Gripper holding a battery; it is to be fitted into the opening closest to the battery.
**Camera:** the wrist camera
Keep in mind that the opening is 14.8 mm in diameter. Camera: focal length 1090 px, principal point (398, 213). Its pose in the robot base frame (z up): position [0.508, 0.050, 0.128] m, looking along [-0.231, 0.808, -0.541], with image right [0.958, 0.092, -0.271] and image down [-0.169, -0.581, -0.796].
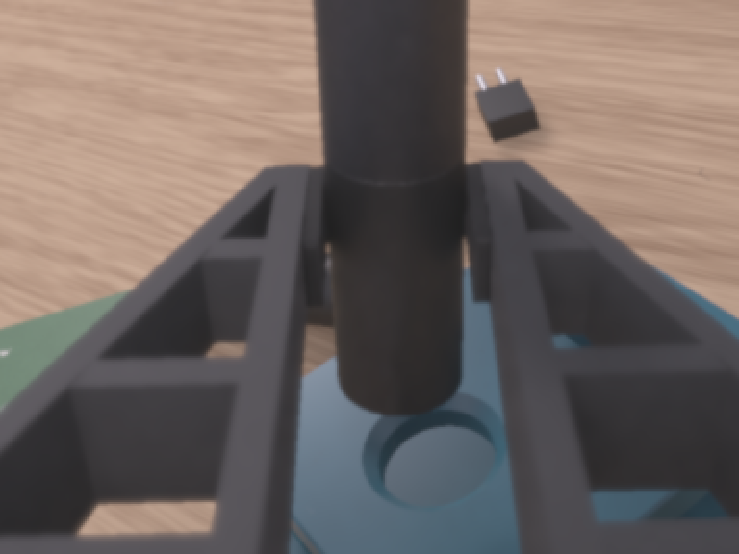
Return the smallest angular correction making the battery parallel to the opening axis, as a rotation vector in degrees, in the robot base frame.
[8, -10, -1]

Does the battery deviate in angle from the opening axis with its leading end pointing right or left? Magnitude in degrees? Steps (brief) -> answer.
Leading end at (400, 376)
30 mm back along its center line: (394, 145)
If it were straight, that would be at (334, 171)
The difference has a component of 65.0 px right
At about 10.17 px/mm, that's 65.0 / 10.17 = 6.4 mm
Its rear end leans asin(6.4 / 30) = 12° that way, so its leading end points left
Final answer: Left, 12°

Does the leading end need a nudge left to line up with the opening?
No

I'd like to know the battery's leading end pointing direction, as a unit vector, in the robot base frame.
[-0.25, -0.06, -0.97]

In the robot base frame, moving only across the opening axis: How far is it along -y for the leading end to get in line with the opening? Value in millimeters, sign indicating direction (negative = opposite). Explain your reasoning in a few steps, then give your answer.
Move right ≈ 1.3 mm, along [0.96, 0.29, -0.04]
Move to the far side ≈ 1.1 mm, along [-0.29, 0.95, 0.10]
y: 1.3 × 0.29 + 1.1 × 0.95 = 1.4 mm
Final answer: -1.4

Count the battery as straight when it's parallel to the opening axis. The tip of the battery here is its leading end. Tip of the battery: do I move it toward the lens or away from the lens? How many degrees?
Away from the lens, 5°

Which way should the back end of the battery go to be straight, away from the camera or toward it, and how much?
Toward the camera, 5 degrees.

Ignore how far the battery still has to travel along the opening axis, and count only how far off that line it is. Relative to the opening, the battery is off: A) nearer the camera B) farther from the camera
A

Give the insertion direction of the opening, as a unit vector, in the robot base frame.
[-0.07, 0.08, -0.99]

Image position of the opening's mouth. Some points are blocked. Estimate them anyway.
(433, 447)

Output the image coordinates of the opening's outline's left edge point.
(376, 466)

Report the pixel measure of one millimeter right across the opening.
8.1

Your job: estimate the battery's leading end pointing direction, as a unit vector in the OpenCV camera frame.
[0.02, 0.85, 0.53]

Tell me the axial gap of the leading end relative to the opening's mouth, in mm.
15.1 mm

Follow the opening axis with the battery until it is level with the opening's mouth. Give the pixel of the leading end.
(426, 457)
